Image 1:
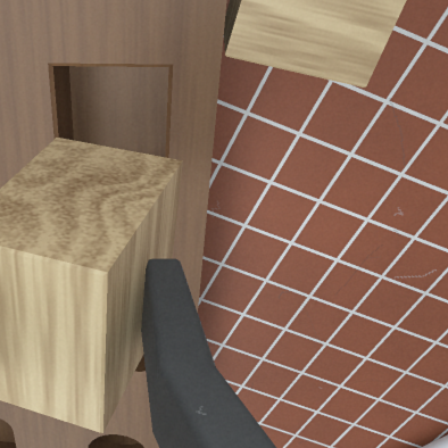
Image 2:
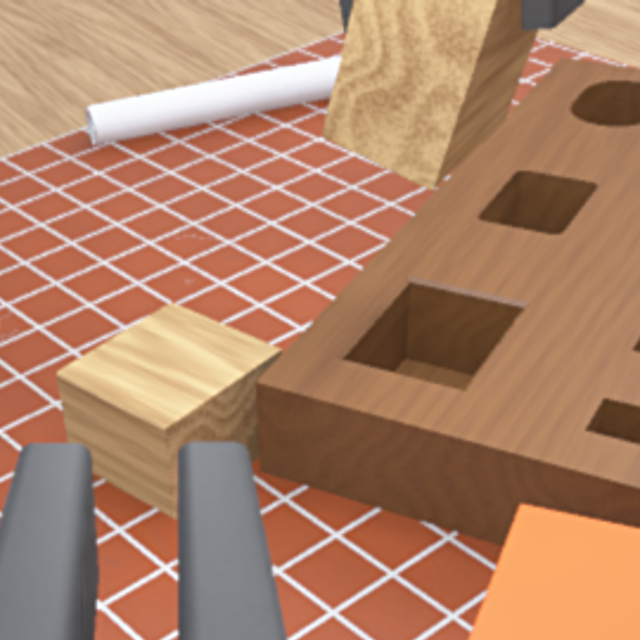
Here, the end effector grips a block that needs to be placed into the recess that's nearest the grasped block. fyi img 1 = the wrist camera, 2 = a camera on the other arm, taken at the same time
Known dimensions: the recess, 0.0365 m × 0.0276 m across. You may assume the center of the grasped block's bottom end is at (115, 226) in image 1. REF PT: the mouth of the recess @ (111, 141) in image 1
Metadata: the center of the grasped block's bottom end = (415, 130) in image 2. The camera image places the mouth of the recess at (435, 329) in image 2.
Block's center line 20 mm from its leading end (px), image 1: (75, 282)
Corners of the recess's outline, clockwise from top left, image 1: (52, 67), (168, 68), (163, 206), (62, 202)
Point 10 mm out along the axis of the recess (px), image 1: (106, 159)
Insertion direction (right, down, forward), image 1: [0.13, -0.65, 0.75]
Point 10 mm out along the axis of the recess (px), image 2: (437, 288)
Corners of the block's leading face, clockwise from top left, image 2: (324, 138), (400, 76), (501, 123), (431, 190)
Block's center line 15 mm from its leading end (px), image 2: (437, 58)
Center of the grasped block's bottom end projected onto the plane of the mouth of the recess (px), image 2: (404, 329)
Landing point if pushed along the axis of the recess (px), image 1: (134, 132)

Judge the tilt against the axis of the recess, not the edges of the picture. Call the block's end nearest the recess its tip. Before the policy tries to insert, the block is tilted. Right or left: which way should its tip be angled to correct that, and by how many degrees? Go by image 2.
Right, 13.1 degrees

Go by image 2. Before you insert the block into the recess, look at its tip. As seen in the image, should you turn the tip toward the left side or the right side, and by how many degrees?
The right side, 13.1 degrees

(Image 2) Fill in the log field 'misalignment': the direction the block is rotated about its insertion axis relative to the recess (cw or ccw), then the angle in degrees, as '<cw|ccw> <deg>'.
cw 2.5

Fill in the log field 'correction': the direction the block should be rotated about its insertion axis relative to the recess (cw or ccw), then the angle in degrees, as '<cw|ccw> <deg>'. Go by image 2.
ccw 2.5

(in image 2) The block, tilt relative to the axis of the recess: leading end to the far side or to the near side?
Far side

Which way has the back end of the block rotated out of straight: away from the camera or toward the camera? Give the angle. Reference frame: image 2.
Toward the camera, 6.5°

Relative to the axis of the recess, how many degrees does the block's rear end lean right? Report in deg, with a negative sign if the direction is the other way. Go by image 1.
-14.5
